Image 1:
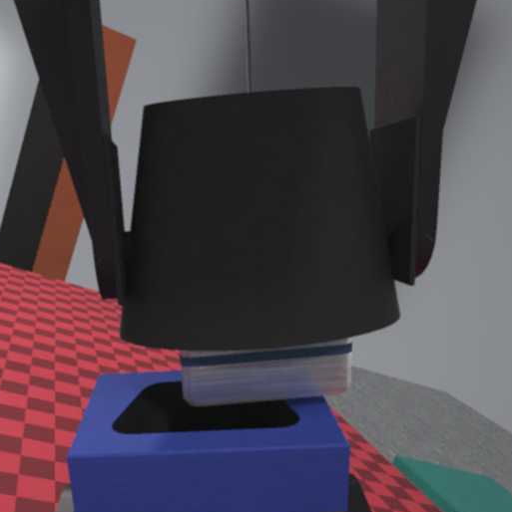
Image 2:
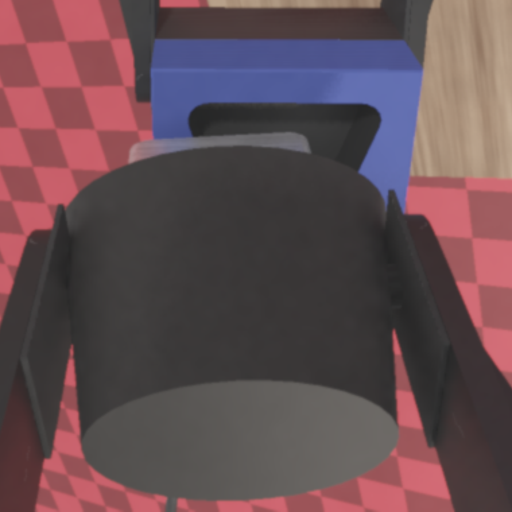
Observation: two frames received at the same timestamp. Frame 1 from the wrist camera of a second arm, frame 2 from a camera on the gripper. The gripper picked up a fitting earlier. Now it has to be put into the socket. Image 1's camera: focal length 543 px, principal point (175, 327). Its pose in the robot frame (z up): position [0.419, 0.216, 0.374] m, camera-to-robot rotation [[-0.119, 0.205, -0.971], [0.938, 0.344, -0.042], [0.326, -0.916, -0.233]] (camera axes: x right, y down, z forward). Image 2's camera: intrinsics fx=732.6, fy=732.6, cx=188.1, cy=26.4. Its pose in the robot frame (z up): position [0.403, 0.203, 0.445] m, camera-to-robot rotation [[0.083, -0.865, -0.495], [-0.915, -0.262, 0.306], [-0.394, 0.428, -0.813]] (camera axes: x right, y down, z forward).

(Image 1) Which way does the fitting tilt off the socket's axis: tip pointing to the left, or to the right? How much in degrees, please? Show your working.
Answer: Tip at (260, 381)
50 mm back along its center line: (251, 125)
If it were straight, that would be at (256, 125)
The difference has a component of 4.2 px to the left
At about 5.67 px/mm, that's 4.2 / 5.67 = 0.7 mm
Its rear end leans asin(0.7 / 50) = 1° that way, so its tip points to the right
Answer: 1° right
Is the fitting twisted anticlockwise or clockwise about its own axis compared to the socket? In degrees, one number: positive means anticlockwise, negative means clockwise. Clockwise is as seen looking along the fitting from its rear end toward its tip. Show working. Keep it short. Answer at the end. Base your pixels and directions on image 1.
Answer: Across its tip, its midline runs from (186, 387) to (333, 375)
Matched to the socket, that would run from (186, 385) to (334, 376)
So it's rolled about 3° anticlockwise
Answer: +3
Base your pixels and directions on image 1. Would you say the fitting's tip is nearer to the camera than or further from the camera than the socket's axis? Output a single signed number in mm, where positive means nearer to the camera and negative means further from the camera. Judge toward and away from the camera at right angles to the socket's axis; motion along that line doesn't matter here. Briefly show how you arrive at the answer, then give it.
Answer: Image 1: tip at (260, 381), socket at (204, 403)
Image 2: tip at (220, 177), socket at (282, 155)
Let g be the gap along the axis, d the offset away from image 1's camera, and s the offset to the right in image 1
s ≈ 11.7 mm
In image 1 it looks 4.0 mm out along the axis: 0.89 g + 0.45 d - 0.03 s = 4.0
In image 2 it looks 2.0 mm out along the axis: 0.54 g + 0.81 d - 0.22 s = 2.0
Solving: g = 3.1 mm, d = 3.6 mm
Answer: -3.6
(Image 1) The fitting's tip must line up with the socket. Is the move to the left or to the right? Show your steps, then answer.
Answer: Tip at (260, 381), socket at (204, 403)
Gap along the axis ≈ 2.9 mm
Pushed straight in, it lands at (260, 393)
Its miss has a component of 56.6 px to the right
Scale that way ≈ 4.85 px/mm
Offset = 56.6 / 4.85 = 11.7 mm
Answer: Left
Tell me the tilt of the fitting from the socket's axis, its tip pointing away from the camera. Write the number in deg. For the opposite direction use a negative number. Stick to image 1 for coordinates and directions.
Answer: -1
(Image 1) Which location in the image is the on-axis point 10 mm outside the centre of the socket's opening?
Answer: (201, 358)
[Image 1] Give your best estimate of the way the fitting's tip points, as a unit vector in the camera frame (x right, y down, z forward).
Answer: [0.08, 0.95, 0.31]
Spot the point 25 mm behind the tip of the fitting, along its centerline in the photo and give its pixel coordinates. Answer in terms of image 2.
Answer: (226, 270)
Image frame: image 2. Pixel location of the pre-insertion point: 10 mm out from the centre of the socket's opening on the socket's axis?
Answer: (288, 186)
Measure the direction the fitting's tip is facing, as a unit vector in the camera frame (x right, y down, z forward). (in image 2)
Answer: [0.00, -0.39, 0.92]
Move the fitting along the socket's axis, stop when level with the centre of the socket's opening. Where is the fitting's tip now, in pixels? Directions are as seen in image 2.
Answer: (219, 169)
